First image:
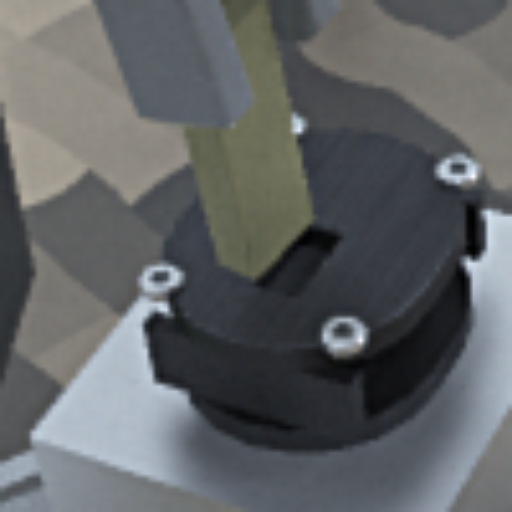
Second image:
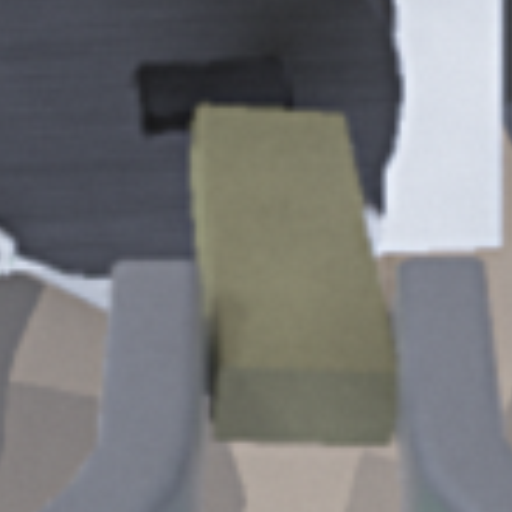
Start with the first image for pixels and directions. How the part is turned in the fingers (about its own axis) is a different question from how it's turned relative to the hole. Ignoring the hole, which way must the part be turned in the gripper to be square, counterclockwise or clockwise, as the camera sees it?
It must be turned counterclockwise in the gripper.
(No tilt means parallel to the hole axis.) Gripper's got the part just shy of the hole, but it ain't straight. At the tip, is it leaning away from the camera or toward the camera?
Away
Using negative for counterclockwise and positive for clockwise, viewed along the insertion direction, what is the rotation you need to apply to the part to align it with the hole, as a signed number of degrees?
-10.1°
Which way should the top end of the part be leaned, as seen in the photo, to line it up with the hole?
Right
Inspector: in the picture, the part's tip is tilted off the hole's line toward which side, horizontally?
Right
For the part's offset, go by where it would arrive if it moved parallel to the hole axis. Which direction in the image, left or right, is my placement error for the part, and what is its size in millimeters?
Left, 3.6 mm
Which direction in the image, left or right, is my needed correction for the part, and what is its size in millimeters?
Right, 3.6 mm
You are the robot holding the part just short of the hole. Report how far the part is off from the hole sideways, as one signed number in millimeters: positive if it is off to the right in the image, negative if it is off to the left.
-3.6 mm
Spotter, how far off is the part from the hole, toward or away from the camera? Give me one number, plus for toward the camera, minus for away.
+3.5 mm
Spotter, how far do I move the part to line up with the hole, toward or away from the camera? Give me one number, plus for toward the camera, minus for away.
-3.5 mm
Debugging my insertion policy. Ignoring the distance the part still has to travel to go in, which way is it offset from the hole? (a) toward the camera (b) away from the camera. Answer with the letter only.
a
